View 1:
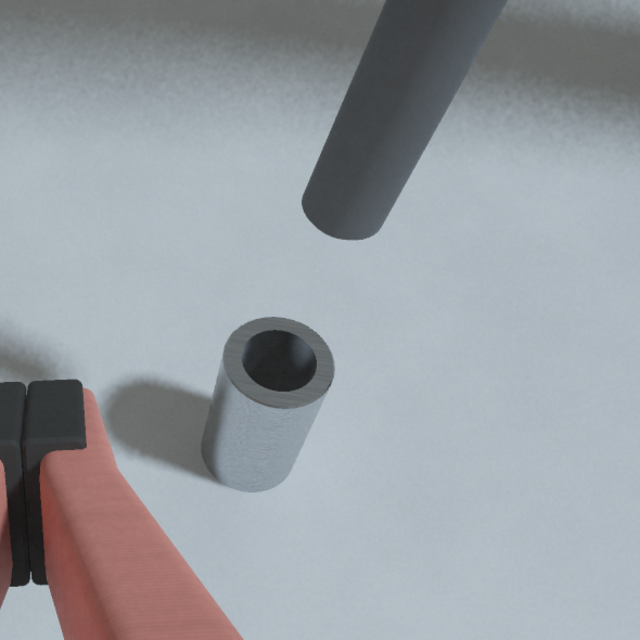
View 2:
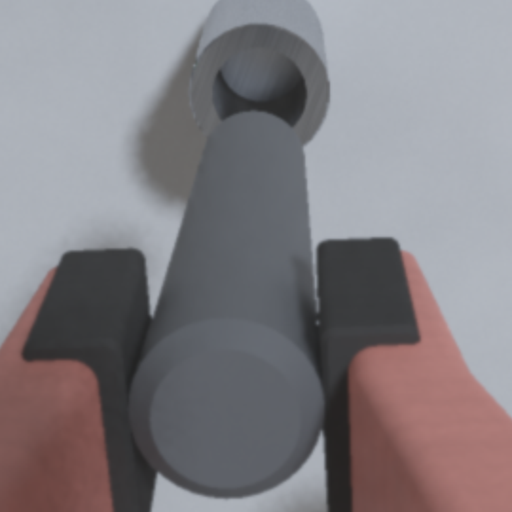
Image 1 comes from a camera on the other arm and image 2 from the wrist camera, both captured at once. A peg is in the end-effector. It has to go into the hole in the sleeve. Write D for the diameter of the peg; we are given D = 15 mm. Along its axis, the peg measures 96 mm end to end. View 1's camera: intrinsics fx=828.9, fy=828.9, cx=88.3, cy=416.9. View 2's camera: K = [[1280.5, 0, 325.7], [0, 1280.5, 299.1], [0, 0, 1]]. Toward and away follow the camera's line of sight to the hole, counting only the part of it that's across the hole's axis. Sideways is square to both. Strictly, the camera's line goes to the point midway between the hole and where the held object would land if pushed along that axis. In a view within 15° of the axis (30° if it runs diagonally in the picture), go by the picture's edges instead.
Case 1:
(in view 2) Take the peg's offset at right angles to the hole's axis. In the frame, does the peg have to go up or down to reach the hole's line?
It has to go down in the frame.
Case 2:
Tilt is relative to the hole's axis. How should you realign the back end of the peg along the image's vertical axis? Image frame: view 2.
Tilt it down
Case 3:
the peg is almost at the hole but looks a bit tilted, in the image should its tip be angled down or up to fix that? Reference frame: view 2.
its tip should be angled up.
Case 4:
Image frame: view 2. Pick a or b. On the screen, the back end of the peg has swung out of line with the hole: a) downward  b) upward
b
